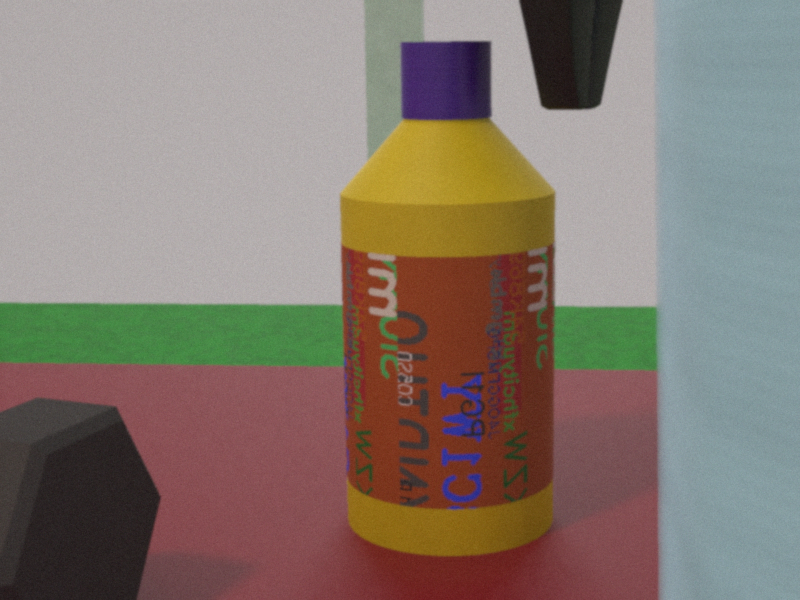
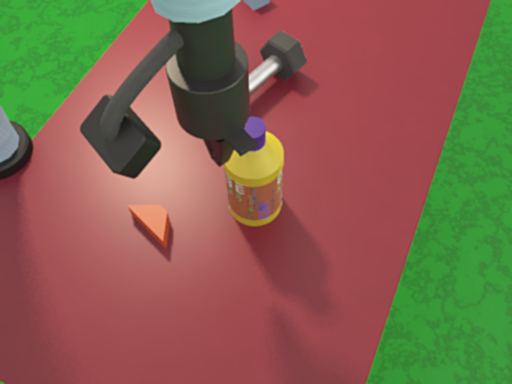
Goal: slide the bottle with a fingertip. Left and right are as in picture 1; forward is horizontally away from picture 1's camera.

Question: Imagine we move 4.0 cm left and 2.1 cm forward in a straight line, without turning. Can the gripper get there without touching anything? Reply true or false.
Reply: false
